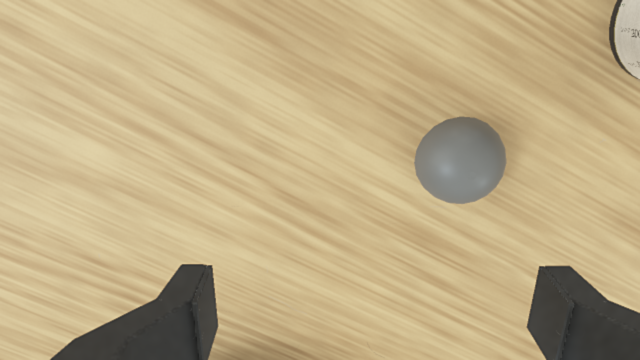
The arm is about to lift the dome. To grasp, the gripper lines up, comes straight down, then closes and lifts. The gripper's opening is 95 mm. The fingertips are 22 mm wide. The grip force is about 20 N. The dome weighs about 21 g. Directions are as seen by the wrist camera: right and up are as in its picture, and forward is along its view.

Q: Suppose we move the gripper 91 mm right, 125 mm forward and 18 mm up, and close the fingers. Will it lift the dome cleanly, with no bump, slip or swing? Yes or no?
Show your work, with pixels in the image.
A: Open fingertips: (425, 209) and (593, 209)
Their height above the table: 16 mm
Way in: clear.
The fingers overlap it by 6 mm from their tips.
They only catch its edge, so the first finger pushes it aside.
Answer: No

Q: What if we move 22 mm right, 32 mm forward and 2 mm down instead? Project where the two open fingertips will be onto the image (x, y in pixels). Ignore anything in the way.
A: (295, 279) and (553, 280)
